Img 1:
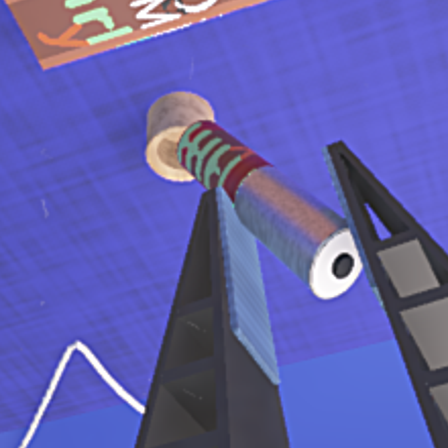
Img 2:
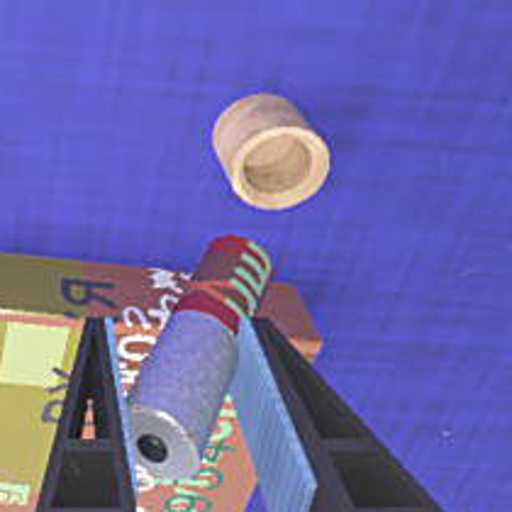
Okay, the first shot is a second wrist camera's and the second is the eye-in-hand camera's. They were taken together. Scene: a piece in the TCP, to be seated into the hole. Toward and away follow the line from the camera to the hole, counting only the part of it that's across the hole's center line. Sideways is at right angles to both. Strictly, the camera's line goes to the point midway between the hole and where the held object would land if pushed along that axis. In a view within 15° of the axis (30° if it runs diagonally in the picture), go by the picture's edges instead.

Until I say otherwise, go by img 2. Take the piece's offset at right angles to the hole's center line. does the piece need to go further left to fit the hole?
no
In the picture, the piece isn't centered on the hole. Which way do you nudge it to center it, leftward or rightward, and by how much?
Rightward, 17.1 mm
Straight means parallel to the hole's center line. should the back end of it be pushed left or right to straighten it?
right
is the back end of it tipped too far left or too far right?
left
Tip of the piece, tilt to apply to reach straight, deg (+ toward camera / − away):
17.7°
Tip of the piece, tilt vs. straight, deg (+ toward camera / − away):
-17.7°
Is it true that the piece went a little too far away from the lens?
Yes
